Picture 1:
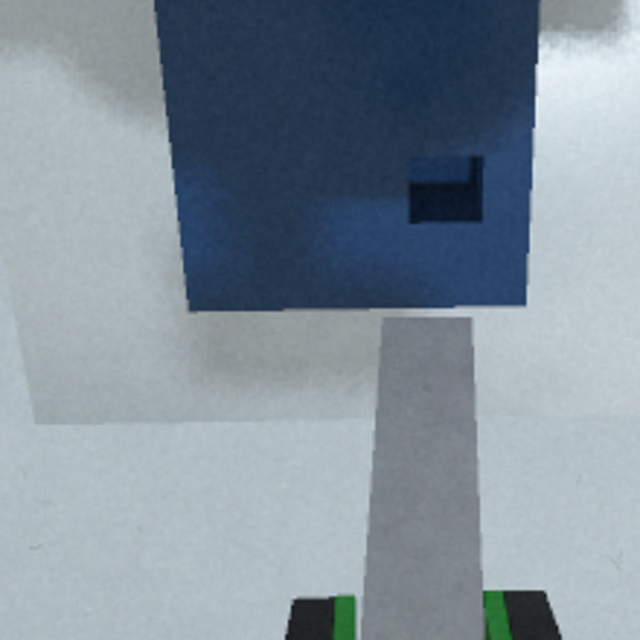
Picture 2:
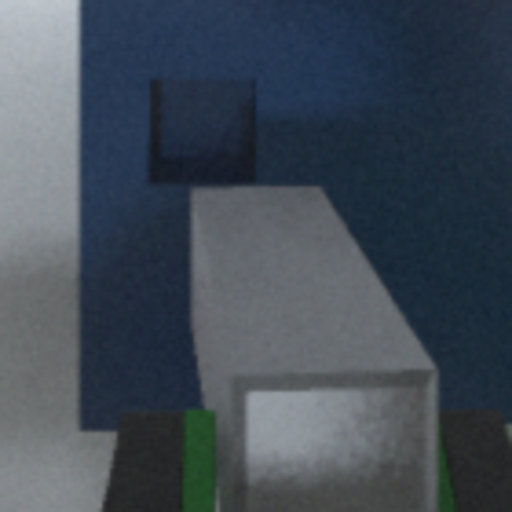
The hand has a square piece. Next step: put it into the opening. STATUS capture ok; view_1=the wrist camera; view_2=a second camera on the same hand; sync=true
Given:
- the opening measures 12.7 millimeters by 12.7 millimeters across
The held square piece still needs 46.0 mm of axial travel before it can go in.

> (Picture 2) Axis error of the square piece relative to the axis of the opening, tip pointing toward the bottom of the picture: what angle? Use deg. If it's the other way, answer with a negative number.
5.2

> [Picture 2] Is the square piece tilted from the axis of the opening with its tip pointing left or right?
Left

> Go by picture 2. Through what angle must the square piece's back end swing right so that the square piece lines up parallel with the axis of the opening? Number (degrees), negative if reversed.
-2.6

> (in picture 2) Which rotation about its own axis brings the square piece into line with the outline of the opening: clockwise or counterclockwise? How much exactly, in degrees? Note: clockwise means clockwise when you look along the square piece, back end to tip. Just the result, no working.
0.0°
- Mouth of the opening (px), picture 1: (445, 190)
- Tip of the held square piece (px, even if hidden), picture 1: (427, 347)
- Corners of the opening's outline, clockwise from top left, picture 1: (408, 156), (483, 155), (482, 222), (408, 223)
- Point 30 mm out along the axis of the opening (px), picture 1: (456, 283)
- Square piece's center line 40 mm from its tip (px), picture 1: (423, 602)
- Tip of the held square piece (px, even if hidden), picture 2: (254, 250)
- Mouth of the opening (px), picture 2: (202, 131)
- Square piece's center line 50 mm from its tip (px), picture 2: (316, 424)
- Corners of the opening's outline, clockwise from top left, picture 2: (149, 78), (256, 78), (255, 184), (148, 185)
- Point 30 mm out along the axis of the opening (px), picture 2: (202, 202)
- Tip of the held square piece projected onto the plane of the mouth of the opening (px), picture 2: (242, 130)
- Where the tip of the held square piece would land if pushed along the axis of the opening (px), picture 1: (417, 191)

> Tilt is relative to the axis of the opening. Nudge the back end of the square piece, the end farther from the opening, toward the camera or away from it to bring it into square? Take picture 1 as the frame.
Toward the camera

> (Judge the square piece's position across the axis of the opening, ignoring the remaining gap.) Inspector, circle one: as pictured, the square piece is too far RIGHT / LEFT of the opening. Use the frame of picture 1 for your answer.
Left

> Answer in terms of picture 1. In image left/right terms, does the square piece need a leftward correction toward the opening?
No
